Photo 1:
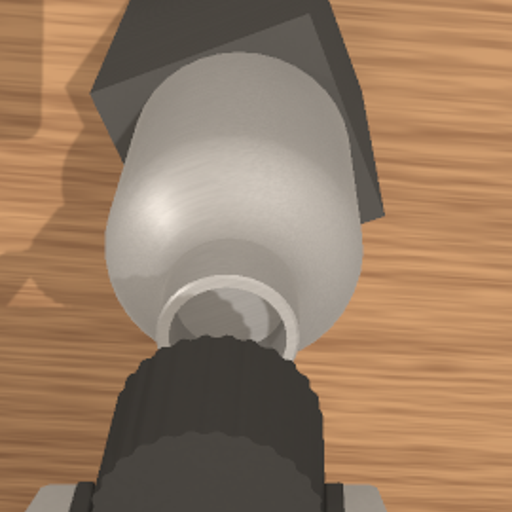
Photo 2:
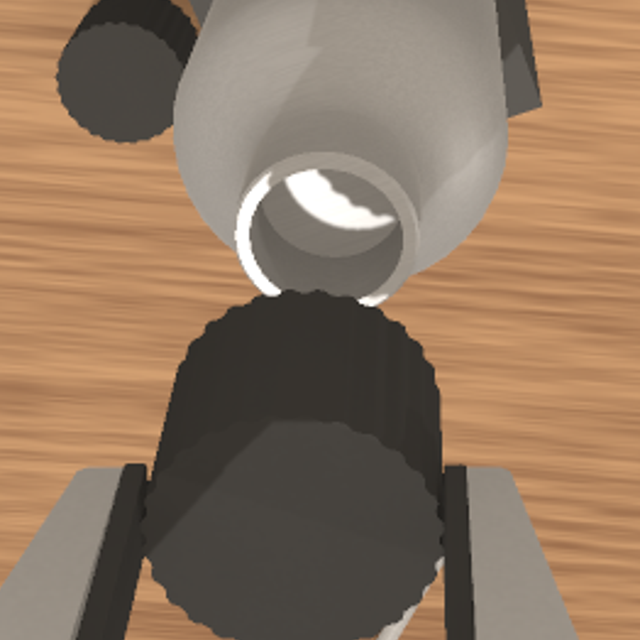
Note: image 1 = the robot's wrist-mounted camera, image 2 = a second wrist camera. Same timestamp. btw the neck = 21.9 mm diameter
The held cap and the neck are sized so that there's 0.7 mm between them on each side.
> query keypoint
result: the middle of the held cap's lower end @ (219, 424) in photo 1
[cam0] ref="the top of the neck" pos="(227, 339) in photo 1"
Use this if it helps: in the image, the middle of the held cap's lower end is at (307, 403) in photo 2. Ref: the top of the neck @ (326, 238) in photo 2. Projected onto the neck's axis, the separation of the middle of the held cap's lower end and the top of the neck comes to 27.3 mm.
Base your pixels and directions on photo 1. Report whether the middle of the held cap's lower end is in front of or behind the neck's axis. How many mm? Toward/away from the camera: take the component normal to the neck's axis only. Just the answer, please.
4 mm in front
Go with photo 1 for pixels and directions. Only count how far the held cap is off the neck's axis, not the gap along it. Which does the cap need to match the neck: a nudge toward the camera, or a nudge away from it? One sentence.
It needs a nudge away from the camera.
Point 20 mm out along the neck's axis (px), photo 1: (221, 416)
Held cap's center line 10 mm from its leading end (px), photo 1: (214, 472)
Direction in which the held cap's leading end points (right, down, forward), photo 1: [-0.02, -0.45, 0.89]
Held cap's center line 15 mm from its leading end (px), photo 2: (297, 500)
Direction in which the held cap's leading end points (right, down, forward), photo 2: [-0.02, -0.45, 0.89]
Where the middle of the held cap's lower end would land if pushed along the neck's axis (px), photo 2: (326, 269)
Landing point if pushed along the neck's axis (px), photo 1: (227, 316)
